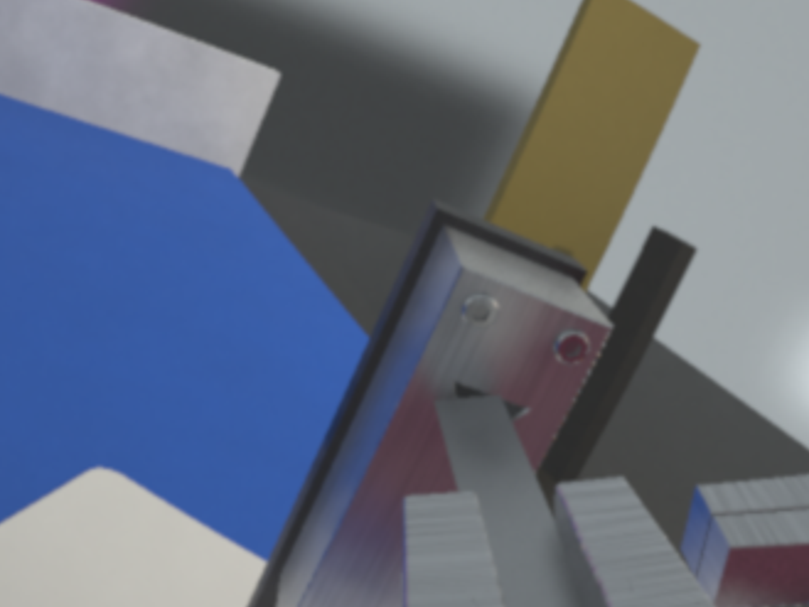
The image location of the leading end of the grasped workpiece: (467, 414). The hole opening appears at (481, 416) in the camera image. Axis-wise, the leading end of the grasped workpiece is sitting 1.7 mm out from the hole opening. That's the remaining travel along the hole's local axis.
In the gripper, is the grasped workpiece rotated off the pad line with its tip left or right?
Left
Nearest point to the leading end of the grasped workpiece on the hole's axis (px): (482, 420)

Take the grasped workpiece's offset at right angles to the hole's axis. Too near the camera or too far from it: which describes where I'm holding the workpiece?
Too near the camera.

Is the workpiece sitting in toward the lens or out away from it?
in
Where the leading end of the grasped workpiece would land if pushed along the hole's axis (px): (465, 410)

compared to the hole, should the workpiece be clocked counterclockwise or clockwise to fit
clockwise

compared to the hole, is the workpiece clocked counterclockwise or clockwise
counterclockwise
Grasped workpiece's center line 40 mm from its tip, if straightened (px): (508, 553)

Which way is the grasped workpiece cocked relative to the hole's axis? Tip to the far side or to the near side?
Near side
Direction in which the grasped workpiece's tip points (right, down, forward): [-0.09, -0.24, 0.97]
